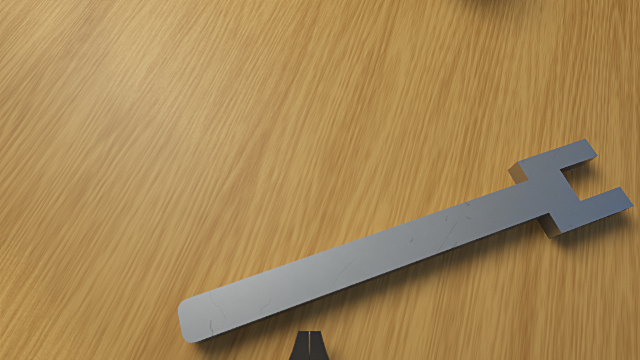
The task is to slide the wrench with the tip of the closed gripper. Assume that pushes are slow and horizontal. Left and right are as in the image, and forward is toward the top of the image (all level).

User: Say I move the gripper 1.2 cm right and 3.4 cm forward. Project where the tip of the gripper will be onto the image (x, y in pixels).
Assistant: (339, 255)

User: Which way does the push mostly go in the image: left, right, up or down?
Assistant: up

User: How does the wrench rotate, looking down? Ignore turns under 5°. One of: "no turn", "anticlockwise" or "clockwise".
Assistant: clockwise
